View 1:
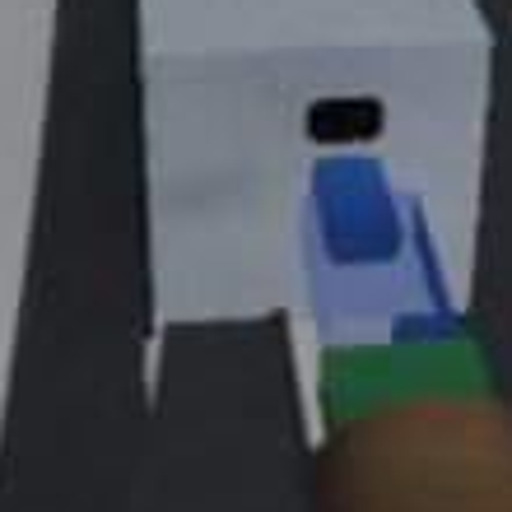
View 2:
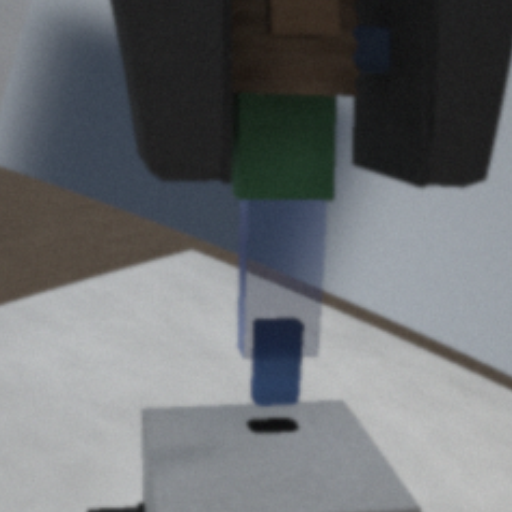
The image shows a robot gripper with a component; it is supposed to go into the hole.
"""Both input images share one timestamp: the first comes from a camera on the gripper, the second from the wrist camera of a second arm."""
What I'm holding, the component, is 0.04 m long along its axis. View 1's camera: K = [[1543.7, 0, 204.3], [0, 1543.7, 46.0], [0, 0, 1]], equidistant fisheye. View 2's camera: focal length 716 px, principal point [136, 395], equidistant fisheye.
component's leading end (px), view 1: [346, 174]
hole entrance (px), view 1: [345, 120]
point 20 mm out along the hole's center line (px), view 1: [394, 296]
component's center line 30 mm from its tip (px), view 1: [425, 487]
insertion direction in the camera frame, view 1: [-0.06, -0.46, 0.88]
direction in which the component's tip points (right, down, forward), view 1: [-0.06, -0.46, 0.88]
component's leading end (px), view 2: [274, 399]
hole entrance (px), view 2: [272, 425]
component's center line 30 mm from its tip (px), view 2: [283, 93]
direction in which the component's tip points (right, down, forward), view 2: [0.03, 0.91, 0.41]
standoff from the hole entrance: 3.8 mm
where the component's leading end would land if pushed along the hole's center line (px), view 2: [272, 433]
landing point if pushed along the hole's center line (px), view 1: [338, 144]

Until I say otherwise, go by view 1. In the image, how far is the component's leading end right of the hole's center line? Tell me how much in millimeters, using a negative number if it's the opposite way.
-0.9

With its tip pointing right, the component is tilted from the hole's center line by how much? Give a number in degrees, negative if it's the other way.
0

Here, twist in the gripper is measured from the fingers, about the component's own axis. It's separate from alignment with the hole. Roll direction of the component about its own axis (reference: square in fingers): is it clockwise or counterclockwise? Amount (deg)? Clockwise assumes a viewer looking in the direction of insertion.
0 degrees

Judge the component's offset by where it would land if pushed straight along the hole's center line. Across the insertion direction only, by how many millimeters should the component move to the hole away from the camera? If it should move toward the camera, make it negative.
-1.7 mm

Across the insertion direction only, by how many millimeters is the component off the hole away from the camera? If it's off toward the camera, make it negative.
+1.7 mm

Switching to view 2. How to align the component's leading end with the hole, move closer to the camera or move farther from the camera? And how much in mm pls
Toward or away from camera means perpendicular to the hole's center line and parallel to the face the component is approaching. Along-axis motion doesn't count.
farther, 1.9 mm
